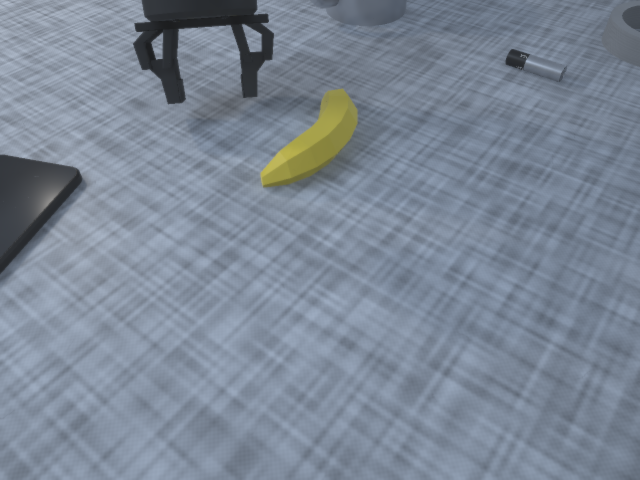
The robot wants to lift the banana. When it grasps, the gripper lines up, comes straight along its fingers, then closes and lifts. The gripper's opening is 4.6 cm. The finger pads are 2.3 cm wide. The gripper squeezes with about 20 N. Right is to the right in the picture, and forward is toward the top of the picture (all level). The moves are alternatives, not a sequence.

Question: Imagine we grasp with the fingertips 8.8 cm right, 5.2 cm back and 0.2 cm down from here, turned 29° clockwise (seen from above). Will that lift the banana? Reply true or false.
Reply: true

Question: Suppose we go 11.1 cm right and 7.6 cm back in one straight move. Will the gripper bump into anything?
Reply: Yes

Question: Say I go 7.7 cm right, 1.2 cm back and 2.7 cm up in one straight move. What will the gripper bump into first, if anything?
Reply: Nothing

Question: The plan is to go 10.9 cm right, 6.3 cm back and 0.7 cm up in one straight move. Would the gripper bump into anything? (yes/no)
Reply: yes

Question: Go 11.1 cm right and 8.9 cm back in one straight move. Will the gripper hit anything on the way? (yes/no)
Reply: yes
